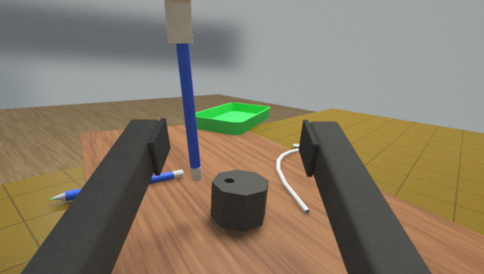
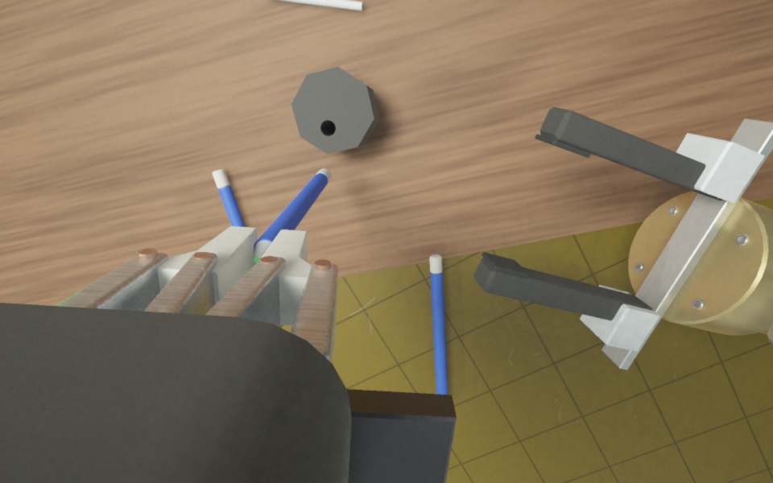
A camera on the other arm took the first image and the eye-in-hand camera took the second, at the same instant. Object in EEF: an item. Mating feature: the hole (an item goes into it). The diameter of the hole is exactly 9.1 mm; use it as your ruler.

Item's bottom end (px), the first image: (196, 179)
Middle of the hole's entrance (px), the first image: (229, 180)
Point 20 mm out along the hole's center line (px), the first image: (230, 158)
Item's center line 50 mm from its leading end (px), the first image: (190, 121)
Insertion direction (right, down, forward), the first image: [-0.06, 0.96, 0.27]
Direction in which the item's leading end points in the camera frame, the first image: [0.04, 0.94, 0.34]
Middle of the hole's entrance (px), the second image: (328, 128)
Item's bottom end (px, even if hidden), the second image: (324, 175)
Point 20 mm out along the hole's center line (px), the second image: (319, 128)
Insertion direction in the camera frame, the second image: [0.09, -0.27, 0.96]
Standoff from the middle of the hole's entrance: 2.4 mm
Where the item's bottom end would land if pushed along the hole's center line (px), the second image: (325, 174)
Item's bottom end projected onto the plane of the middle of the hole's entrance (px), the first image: (196, 182)
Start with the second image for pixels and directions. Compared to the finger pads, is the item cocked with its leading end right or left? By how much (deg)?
Right, 2.8°
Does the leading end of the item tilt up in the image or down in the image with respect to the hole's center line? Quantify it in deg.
Up, 6.9°
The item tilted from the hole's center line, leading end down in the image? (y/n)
No
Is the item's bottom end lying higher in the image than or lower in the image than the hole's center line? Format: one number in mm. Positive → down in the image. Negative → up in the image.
27.4
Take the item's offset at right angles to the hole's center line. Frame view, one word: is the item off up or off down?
down
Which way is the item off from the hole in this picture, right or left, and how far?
Left, 2.6 mm
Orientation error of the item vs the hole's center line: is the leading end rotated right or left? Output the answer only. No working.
Left
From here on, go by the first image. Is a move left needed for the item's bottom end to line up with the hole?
No
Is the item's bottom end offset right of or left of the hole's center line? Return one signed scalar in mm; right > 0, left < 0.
-27.2
